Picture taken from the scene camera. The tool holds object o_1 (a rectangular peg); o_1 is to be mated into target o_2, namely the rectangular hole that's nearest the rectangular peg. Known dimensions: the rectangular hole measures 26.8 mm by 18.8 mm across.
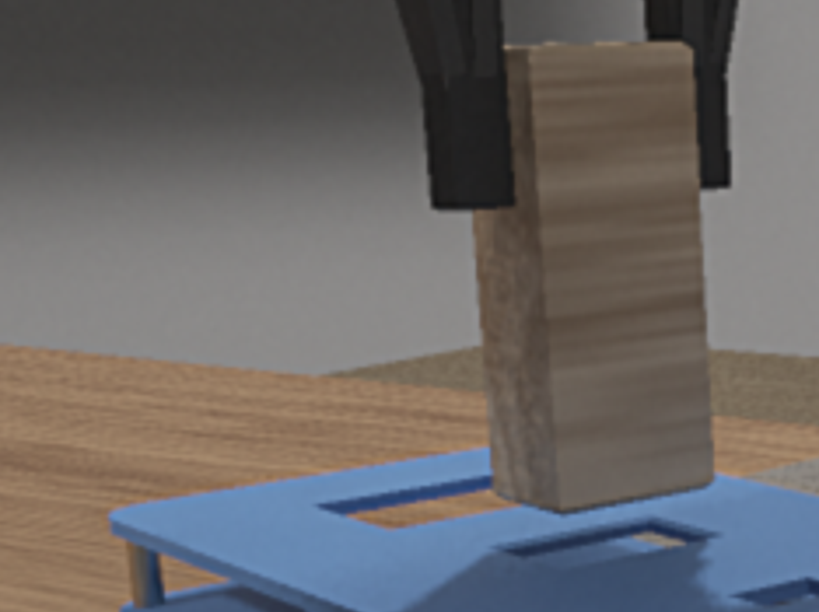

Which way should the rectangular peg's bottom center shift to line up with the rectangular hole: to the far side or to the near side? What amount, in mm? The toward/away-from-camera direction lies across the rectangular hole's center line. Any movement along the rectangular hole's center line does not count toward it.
Unclear from this view: probably between 8 mm to the near side and 2 mm to the far side. I'd look again from closer, or from another side.

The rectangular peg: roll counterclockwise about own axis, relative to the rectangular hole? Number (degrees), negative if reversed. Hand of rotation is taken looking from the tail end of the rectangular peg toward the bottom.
0
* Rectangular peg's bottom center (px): [605, 494]
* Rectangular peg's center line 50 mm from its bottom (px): [583, 150]
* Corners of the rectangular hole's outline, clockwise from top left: [494, 546], [648, 516], [719, 535], [562, 567]
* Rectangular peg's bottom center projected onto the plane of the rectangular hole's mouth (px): [608, 541]
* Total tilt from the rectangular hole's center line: 0 deg
